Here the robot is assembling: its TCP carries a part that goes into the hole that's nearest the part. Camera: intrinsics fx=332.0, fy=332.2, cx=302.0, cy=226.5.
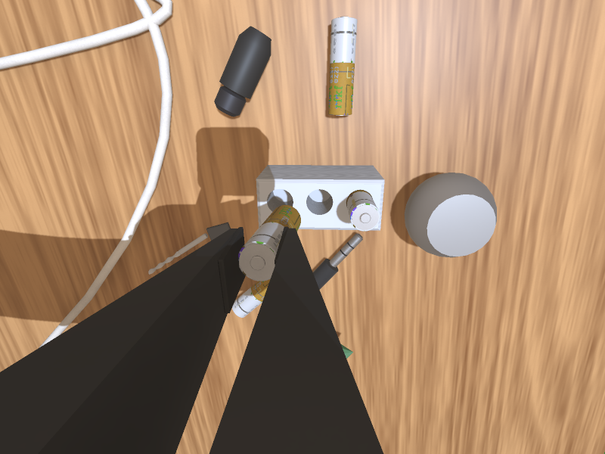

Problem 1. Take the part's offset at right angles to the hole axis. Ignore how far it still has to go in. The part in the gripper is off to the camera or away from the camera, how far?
To the camera, 2.4 mm.
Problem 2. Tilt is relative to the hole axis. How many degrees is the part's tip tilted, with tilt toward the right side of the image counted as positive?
5.7°
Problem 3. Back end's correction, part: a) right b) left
a
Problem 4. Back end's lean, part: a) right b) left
b
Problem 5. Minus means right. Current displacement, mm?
-5.9 mm
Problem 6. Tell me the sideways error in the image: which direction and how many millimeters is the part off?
Right, 5.9 mm
